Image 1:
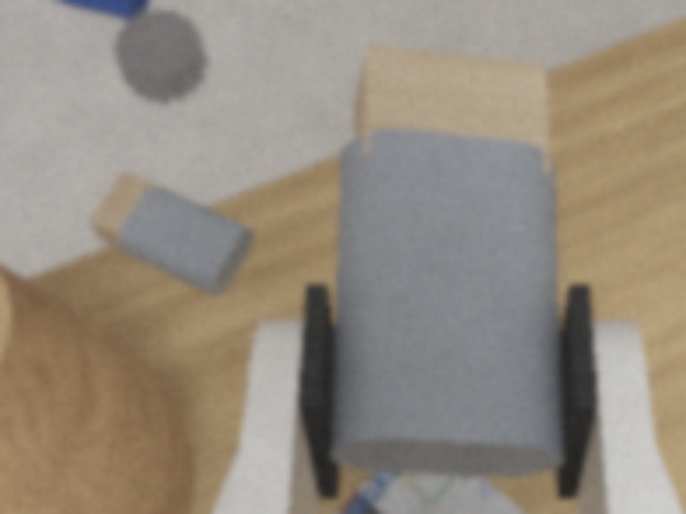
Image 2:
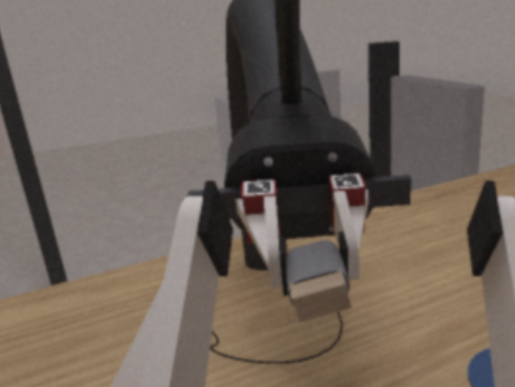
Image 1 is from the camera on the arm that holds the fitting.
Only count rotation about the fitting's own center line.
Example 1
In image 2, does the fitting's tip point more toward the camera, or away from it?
Toward
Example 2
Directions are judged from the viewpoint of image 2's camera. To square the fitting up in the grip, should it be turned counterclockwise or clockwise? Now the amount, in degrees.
11° clockwise
